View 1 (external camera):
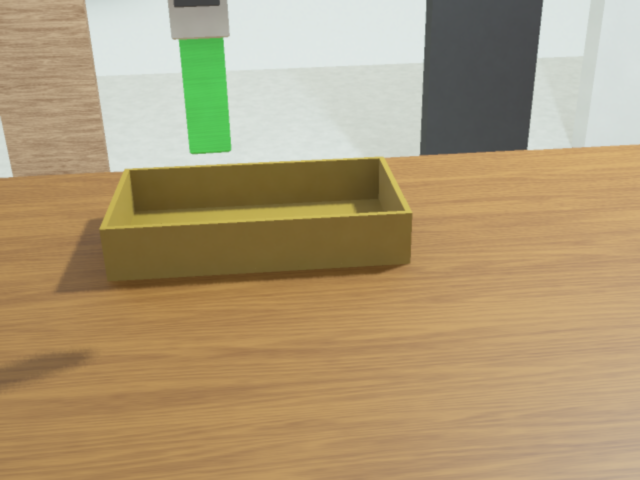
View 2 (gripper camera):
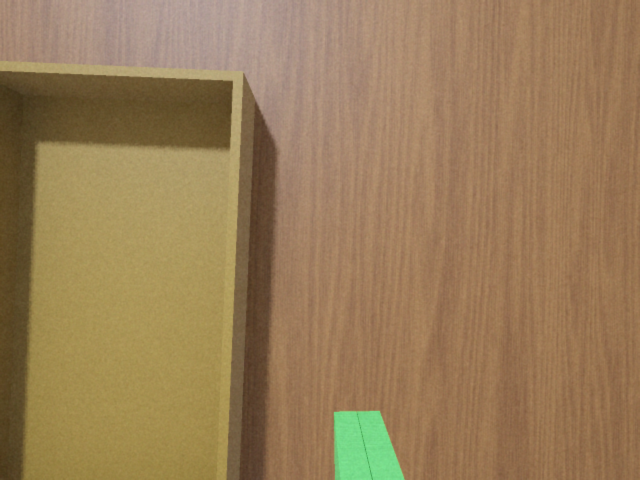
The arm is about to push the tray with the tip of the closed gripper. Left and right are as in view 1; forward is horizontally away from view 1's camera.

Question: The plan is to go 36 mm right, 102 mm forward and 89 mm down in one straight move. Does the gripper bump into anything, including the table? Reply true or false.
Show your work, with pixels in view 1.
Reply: Path of the gripper's tip: (210, 150) to (288, 221)
Height above the table: 103 mm to 13 mm
Nothing is in the way.
Answer: false
